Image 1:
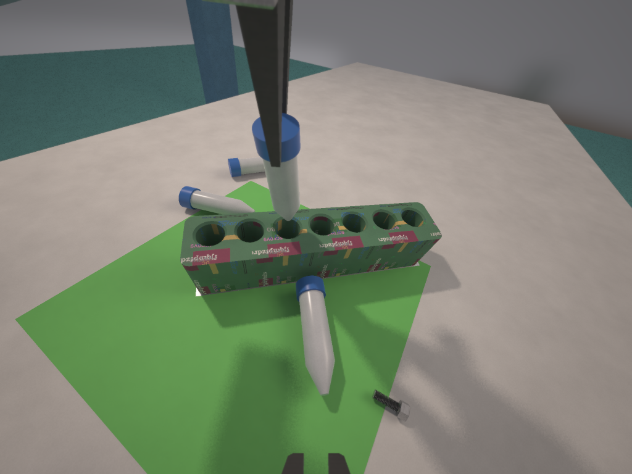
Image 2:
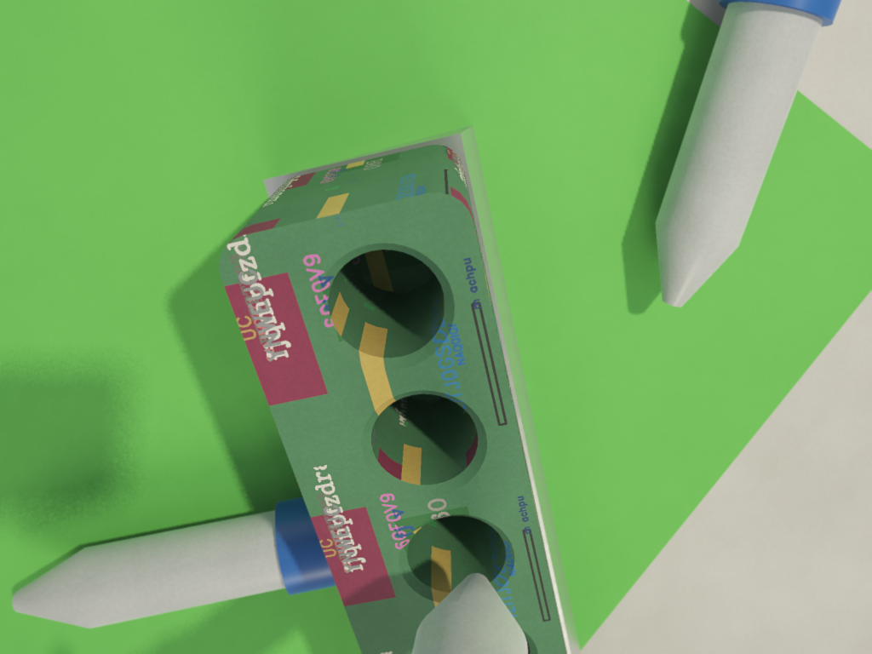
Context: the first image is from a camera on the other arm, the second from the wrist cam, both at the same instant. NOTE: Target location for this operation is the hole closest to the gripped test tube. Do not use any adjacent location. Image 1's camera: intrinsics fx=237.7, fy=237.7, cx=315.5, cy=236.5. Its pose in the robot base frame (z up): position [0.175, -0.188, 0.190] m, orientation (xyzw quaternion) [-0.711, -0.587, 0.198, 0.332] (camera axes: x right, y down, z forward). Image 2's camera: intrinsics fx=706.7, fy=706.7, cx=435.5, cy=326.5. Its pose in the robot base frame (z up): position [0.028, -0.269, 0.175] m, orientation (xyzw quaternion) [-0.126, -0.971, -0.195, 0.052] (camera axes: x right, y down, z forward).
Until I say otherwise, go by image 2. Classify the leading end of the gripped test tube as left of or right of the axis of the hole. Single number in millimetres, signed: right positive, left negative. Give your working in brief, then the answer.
Tip at (476, 583), hole at (456, 560)
Gap along the axis ≈ 6.8 mm
Pushed straight in, it lands at (474, 560)
Its miss has a component of 18.1 px right
Scale that way ≈ 4.6 px/mm
Offset = 18.1 / 4.6 = 3.9 mm
So: 3.9
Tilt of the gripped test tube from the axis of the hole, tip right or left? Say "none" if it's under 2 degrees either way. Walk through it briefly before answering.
Tip at (476, 583)
10 mm back along its center line: (473, 616)
If it were straight, that would be at (479, 621)
The difference has a component of 5.3 px left
At about 5.12 px/mm, that's 5.3 / 5.12 = 1.0 mm
Its tail end leans asin(1.0 / 10) = 6° that way, so its tip points right
So: Right
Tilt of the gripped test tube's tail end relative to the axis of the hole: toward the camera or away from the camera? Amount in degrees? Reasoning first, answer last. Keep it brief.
If it were straight, the gripped test tube would be seen about 44° from end-on
It's seen about 37° from end-on
Its tail end leans 44 - 37 = 7° toward the camera, so its tip points away from the camera
So: Toward, 7 degrees
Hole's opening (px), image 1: (287, 227)
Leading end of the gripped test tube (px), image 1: (288, 218)
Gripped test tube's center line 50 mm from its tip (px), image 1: (282, 174)
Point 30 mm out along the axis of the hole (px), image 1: (289, 202)
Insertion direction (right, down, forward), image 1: [-0.14, 0.59, 0.80]
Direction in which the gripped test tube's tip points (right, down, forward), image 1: [-0.02, 0.50, 0.86]
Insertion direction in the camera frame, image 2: [0.00, -0.40, 0.92]
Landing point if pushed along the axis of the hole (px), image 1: (287, 223)
